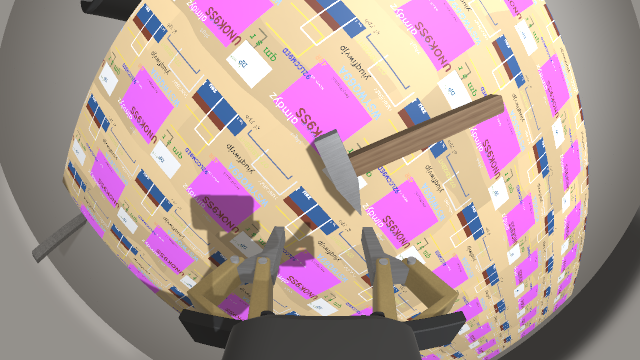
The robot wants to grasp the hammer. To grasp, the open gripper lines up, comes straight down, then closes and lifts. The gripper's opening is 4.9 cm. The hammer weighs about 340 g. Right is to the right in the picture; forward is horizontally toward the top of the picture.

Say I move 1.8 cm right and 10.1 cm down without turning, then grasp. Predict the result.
It's held firmly, and lifts cleanly.
